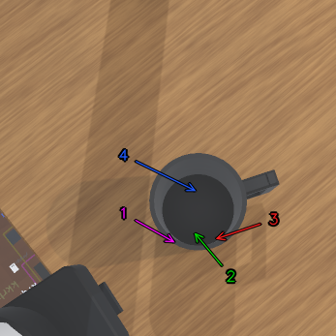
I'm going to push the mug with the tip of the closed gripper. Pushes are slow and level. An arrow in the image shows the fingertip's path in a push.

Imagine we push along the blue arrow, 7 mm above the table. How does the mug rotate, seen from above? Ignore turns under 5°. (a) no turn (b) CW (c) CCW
b
